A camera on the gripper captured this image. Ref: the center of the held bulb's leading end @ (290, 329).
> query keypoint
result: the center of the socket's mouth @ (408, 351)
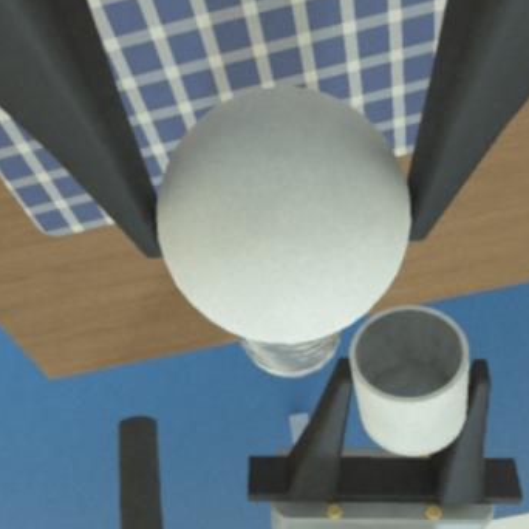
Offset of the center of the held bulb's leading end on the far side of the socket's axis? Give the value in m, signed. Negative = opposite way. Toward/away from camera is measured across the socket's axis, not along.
+0.0044

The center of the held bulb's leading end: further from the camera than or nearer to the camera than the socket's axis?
further

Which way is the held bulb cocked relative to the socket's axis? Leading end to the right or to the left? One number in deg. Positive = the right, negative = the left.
-7

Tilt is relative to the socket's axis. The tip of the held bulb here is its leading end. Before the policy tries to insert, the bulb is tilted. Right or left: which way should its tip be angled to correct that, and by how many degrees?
Right, 7 degrees

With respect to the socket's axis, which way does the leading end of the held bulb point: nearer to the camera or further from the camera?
further
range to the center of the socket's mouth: 17.8 cm
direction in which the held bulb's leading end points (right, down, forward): [0.04, 0.38, 0.93]

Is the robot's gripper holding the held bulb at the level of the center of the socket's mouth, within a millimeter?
no
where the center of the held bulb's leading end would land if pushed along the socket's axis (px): (298, 357)
